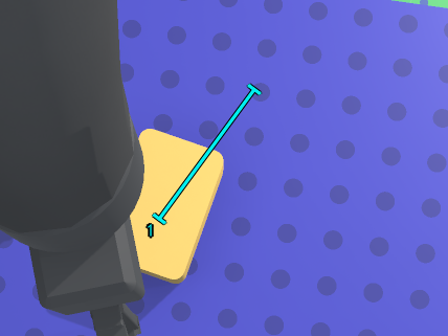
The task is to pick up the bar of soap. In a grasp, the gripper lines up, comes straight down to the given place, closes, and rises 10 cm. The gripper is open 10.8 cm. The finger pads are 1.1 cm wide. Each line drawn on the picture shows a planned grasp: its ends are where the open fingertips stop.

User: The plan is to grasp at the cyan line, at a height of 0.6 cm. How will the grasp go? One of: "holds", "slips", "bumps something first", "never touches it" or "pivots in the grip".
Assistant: bumps something first
